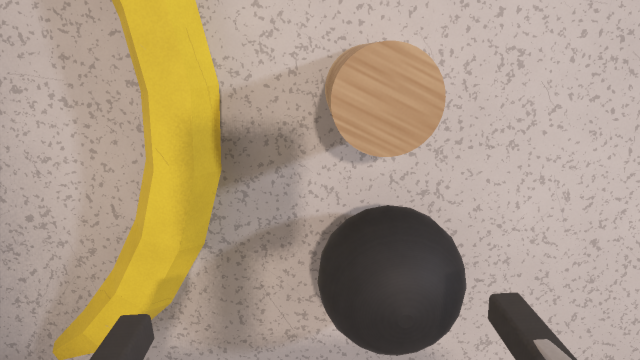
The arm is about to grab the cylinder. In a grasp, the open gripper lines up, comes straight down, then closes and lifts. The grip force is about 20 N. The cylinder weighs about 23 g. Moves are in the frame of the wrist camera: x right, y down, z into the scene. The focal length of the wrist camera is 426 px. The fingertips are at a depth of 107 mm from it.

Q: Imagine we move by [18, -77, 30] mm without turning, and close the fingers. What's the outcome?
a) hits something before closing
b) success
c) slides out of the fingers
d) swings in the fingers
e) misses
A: c

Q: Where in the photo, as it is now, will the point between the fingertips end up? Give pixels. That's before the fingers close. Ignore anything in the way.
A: [375, 45]

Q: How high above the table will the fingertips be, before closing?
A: 25 mm

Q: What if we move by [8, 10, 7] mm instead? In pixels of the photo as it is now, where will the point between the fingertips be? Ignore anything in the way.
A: [350, 347]

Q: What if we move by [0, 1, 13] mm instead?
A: [319, 306]

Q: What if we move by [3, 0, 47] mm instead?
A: [327, 274]

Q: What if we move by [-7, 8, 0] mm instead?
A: [294, 349]

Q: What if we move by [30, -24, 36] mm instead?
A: [409, 209]

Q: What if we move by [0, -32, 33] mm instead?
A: [321, 187]
